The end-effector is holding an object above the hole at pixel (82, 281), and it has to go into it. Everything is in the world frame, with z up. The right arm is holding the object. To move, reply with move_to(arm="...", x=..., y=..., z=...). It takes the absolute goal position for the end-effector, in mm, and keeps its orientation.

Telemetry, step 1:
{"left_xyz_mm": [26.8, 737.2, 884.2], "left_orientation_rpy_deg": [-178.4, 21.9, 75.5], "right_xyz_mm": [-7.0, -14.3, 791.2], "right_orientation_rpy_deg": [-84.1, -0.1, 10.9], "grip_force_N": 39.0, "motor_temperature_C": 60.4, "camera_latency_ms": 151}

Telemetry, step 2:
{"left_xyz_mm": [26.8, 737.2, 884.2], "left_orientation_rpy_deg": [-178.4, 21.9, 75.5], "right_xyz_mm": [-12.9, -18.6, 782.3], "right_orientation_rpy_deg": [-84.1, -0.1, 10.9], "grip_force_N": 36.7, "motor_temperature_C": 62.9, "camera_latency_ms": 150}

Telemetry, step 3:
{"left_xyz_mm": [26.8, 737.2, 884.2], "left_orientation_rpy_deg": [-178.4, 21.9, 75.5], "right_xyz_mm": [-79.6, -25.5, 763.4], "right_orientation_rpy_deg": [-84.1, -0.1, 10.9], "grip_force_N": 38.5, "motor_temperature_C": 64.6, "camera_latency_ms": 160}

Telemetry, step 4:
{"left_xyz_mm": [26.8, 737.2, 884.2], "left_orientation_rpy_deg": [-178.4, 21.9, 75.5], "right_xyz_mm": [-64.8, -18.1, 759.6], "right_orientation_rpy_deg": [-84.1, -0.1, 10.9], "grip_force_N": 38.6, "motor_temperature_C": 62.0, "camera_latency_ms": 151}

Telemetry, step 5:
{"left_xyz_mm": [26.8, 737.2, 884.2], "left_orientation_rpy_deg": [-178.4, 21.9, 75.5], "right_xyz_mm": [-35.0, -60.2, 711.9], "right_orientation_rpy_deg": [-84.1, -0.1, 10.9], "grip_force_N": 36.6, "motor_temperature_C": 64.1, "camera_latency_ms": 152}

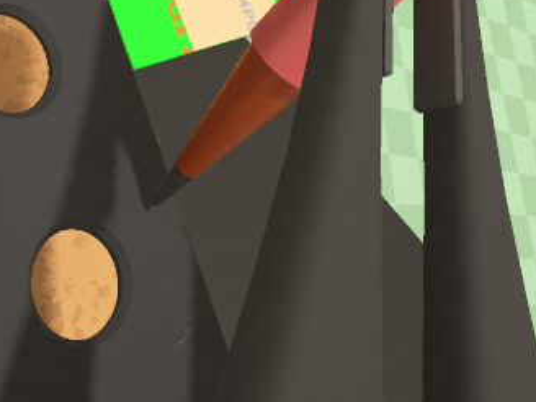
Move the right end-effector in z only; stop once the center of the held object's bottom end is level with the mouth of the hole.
move_to(arm="right", x=-35.0, y=-60.2, z=710.6)
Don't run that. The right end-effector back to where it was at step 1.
move_to(arm="right", x=-7.0, y=-14.3, z=791.2)
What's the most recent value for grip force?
36.6 N
